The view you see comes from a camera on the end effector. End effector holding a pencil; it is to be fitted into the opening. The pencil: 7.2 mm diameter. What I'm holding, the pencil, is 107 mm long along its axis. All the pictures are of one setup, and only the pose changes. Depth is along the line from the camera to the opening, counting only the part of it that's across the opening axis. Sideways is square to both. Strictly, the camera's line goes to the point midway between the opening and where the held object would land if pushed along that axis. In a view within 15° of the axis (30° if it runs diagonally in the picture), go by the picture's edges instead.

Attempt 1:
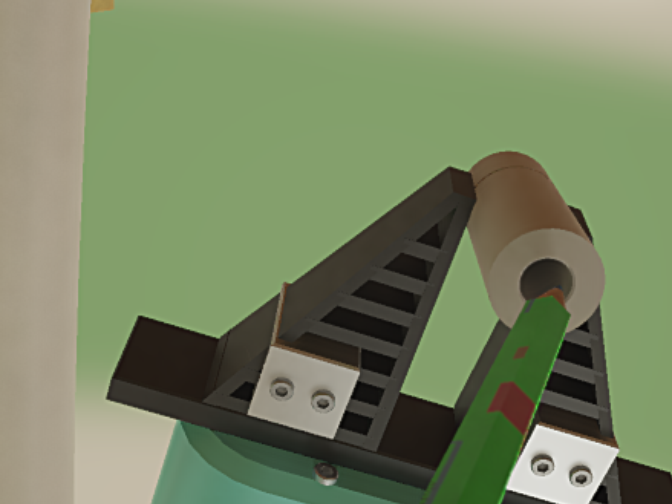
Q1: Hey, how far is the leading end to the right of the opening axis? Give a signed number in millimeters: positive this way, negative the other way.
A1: 1.5

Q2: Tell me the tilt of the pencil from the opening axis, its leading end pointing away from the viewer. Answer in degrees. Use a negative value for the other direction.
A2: 12
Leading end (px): [559, 287]

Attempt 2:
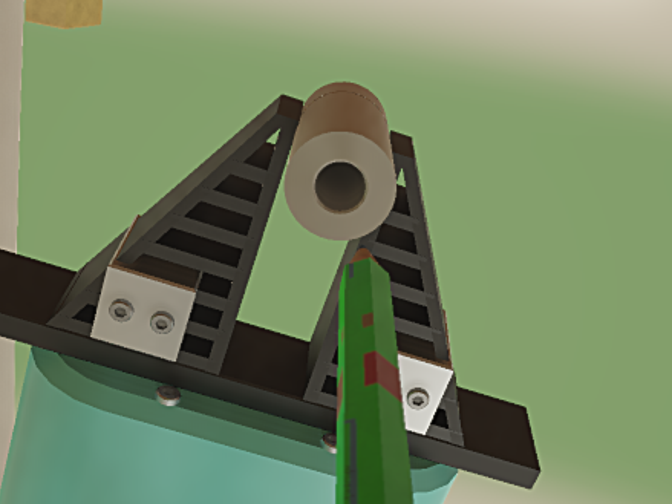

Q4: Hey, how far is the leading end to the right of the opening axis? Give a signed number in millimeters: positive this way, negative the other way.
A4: 3.5

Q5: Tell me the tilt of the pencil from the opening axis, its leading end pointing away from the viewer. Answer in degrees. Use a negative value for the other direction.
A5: 0
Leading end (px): [362, 246]

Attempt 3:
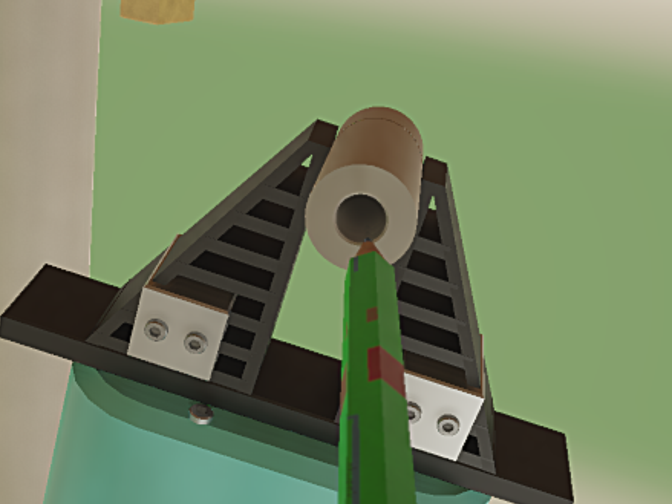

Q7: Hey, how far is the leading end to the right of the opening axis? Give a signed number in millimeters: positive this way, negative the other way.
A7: 1.8
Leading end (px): [367, 239]

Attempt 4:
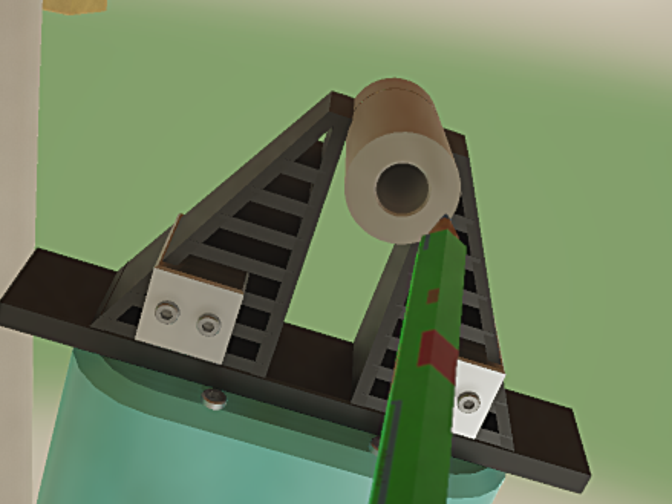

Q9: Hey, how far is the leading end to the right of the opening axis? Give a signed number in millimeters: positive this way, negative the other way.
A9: 5.5

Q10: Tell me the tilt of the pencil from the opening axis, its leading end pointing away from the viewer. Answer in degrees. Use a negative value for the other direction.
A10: -1
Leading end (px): [445, 216]

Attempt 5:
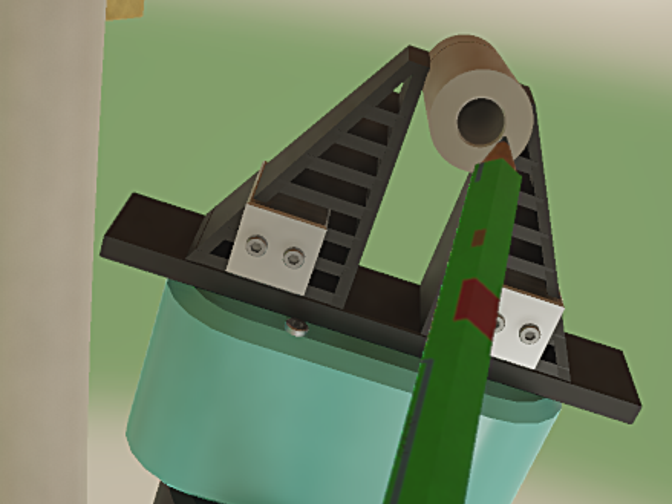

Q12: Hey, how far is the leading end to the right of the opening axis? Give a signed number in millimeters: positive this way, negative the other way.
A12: 1.0

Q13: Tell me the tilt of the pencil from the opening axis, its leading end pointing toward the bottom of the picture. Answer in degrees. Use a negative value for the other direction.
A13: -10
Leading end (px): [504, 138]

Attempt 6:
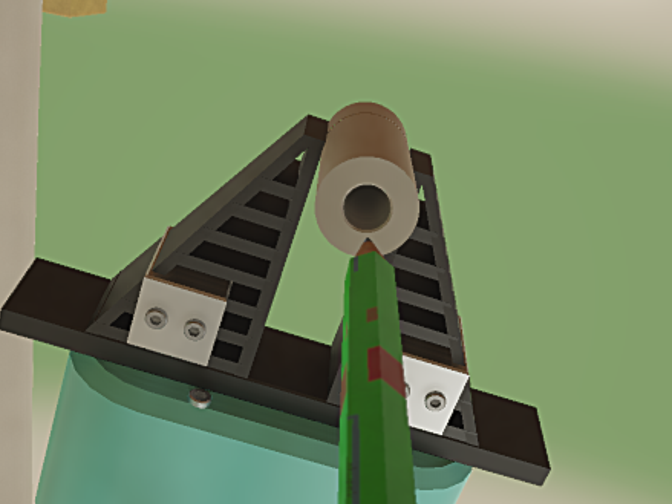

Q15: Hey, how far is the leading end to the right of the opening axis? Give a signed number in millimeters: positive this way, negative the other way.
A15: 0.0

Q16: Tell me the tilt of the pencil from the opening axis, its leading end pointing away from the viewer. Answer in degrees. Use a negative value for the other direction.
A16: 0
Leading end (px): [367, 239]

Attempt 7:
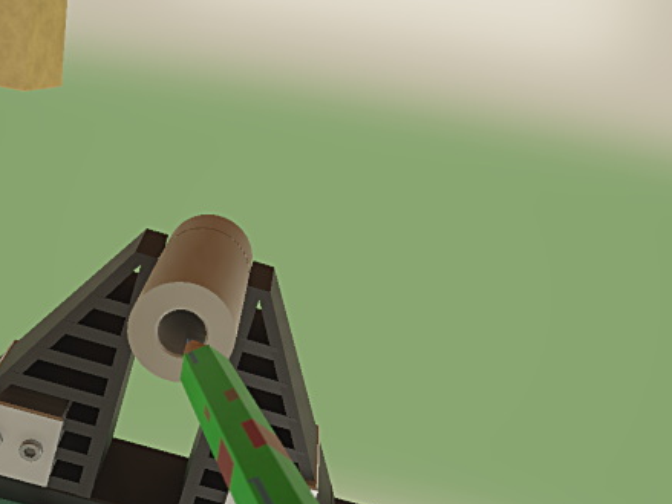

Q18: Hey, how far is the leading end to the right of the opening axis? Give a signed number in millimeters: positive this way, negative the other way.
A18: 1.5

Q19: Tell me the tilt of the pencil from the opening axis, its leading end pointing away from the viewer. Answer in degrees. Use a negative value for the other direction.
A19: 10
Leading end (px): [189, 340]

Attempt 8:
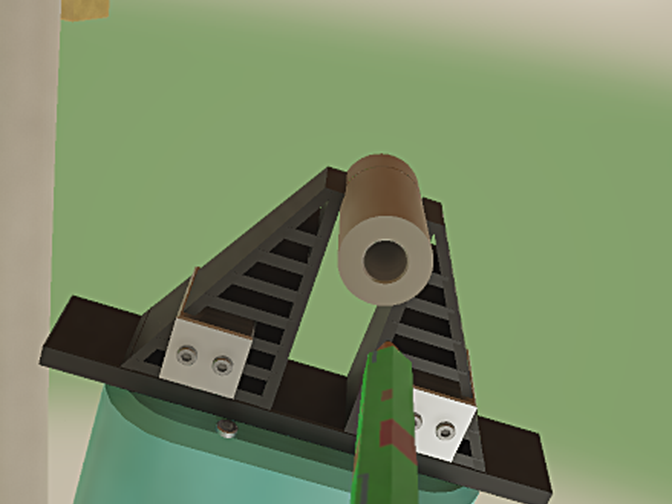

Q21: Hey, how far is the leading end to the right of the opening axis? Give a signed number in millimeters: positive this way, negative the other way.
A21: -0.5

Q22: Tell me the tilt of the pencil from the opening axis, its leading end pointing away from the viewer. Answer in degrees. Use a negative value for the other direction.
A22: 10
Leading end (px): [388, 342]
